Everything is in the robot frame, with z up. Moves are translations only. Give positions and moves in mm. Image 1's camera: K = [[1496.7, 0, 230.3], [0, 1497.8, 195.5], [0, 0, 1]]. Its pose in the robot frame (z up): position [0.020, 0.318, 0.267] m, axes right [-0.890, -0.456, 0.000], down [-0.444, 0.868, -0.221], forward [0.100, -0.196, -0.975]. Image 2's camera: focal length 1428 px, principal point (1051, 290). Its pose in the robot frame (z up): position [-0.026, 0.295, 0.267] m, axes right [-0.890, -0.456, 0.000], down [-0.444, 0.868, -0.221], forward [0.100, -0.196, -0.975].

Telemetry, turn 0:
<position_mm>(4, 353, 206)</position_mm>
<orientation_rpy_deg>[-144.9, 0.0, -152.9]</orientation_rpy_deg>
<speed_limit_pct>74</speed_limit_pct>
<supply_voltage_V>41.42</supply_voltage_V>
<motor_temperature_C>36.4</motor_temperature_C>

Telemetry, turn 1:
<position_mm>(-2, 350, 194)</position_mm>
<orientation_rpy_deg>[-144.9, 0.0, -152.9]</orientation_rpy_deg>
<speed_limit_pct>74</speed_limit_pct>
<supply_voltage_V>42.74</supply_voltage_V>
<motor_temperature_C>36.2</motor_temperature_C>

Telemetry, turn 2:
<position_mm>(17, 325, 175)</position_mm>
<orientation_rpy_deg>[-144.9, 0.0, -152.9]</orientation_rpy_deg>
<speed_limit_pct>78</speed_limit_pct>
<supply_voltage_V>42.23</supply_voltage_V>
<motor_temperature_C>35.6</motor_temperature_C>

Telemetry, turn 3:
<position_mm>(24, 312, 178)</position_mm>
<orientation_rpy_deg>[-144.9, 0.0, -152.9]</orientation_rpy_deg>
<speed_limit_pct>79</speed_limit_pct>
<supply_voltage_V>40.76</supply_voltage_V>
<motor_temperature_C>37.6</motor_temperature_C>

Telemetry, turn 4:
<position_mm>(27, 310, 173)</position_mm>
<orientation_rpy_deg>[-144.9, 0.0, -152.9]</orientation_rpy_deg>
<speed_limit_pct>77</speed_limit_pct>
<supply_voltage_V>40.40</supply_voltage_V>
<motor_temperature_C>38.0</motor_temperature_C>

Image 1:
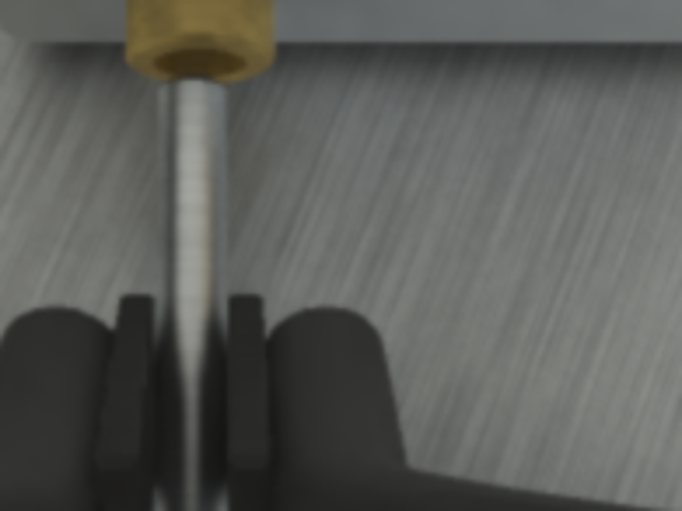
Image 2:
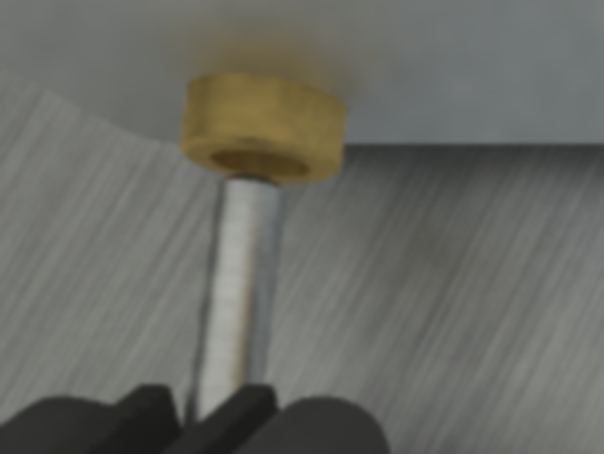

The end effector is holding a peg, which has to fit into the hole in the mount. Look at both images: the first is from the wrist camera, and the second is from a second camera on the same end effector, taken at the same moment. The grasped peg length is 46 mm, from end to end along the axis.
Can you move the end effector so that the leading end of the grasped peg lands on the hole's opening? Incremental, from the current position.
(0, -1, 0)
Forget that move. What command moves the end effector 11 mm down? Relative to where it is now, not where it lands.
(0, 0, -11)
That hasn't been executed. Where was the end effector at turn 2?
(17, 325, 175)
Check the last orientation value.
[-144.9, 0.0, -152.9]
